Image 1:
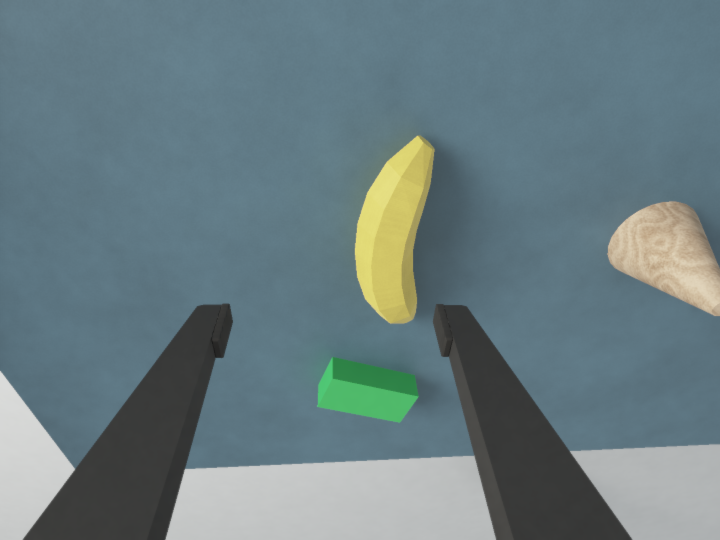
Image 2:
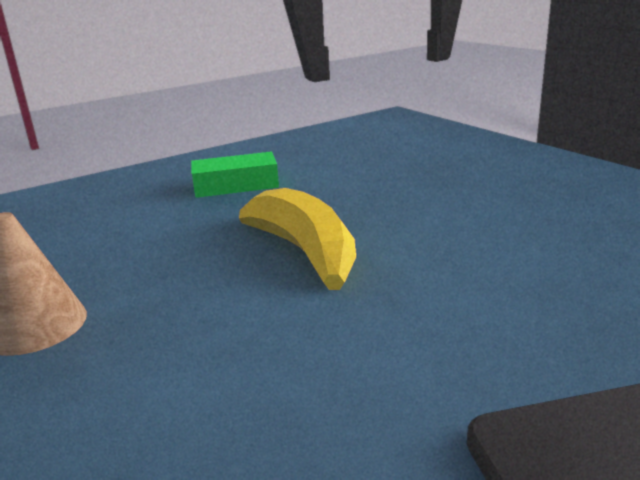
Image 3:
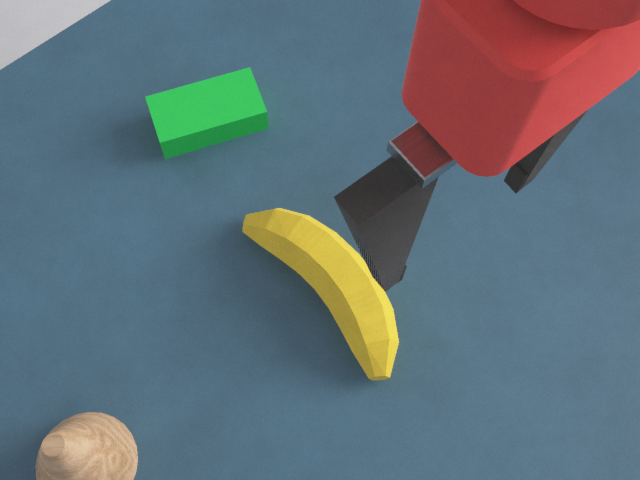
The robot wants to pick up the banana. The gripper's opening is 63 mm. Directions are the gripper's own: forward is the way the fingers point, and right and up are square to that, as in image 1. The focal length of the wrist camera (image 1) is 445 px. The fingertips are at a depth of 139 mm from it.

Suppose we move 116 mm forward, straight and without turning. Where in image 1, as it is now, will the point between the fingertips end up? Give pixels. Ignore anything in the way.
(335, 160)

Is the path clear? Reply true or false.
false

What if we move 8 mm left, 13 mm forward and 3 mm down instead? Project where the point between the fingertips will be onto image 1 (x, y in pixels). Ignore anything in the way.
(312, 292)

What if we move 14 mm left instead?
(288, 312)

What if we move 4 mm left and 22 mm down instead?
(323, 360)

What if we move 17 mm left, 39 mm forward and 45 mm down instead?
(294, 326)

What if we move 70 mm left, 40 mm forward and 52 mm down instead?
(175, 337)

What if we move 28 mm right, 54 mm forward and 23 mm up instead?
(409, 171)

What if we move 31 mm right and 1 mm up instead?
(432, 310)

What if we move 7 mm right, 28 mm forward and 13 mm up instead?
(354, 230)
